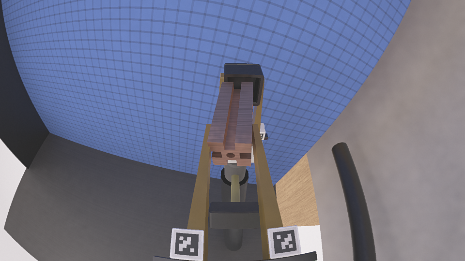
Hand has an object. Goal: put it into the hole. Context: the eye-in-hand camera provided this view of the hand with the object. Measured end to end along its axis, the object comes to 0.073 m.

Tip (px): [238, 94]
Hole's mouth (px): [243, 91]
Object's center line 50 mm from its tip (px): [233, 131]
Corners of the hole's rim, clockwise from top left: [228, 78], [259, 78], [256, 102], [227, 102]
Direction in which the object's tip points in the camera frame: [0.09, -0.75, 0.66]
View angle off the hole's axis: 35°
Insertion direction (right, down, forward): [-0.03, -0.74, 0.67]
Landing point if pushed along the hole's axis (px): [238, 92]
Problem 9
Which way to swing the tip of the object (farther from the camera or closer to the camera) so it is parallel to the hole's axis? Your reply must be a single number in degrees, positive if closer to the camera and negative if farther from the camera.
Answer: 0
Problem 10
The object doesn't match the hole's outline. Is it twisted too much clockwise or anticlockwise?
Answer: anticlockwise
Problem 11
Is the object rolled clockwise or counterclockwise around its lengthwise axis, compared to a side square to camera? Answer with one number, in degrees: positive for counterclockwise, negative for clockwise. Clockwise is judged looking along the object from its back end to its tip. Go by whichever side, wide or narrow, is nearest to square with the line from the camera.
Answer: 8
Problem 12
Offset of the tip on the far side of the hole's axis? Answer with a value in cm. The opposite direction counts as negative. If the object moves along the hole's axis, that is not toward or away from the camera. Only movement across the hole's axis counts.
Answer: 0.09
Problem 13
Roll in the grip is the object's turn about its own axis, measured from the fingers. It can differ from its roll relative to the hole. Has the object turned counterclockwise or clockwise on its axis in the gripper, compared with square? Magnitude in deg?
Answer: Counterclockwise, 6°
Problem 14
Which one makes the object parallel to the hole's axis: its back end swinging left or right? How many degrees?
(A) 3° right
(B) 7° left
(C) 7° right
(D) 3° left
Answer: C
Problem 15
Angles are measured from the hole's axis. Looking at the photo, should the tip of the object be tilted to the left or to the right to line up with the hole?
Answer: To the left.
